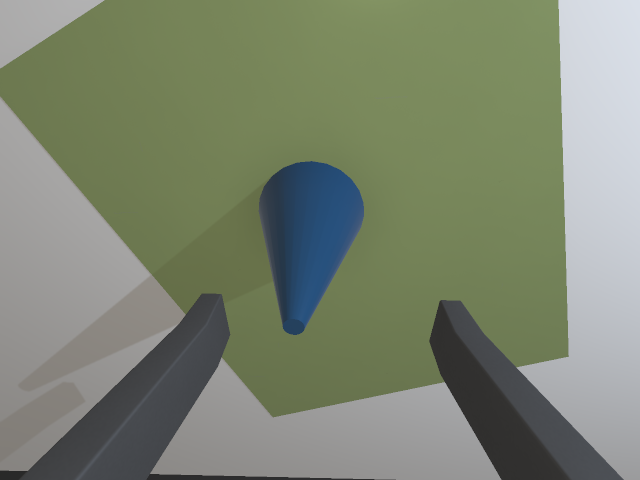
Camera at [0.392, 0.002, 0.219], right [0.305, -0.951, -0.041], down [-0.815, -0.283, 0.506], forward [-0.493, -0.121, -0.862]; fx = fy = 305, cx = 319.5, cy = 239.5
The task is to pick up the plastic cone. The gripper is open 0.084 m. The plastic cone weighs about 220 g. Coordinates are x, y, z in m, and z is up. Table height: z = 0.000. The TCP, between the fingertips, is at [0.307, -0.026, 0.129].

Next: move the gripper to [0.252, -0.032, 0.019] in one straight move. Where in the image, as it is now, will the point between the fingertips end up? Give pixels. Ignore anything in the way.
[316, 267]

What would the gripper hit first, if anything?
Nothing

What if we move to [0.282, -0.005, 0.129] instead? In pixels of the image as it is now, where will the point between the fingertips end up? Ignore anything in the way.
[265, 346]

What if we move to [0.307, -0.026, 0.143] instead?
[328, 346]

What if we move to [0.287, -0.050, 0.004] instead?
[352, 229]

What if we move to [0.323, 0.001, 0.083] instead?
[290, 215]

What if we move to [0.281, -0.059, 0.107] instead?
[374, 337]

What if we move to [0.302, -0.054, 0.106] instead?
[382, 306]

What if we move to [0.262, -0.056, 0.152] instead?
[361, 447]

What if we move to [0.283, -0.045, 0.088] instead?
[348, 303]
